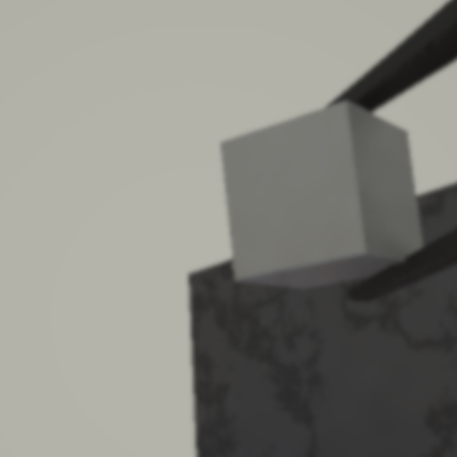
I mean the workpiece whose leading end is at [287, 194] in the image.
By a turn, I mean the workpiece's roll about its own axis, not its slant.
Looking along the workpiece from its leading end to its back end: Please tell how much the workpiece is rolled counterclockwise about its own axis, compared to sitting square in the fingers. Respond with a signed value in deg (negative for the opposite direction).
-18
